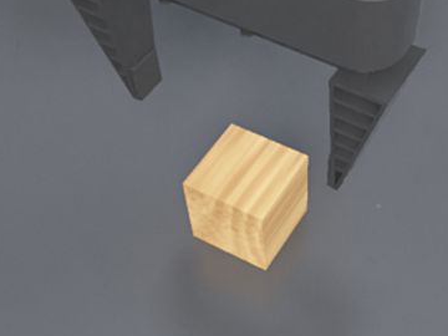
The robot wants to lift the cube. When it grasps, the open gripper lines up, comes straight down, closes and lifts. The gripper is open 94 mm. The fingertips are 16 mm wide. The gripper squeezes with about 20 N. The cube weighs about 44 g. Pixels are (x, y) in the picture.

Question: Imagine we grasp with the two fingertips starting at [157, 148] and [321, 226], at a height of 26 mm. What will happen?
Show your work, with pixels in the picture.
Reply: Way in: clear.
The fingers overlap it by 16 mm from their tips.
Width at the pads: 42 mm
Once gripped, the pads press on it head-on.
Weight: about 44 g
Center of mass: [248, 197], 0 mm horizontally from the middle of where it's gripped
The pads can hold that.
Answer: It's held firmly, and lifts cleanly.
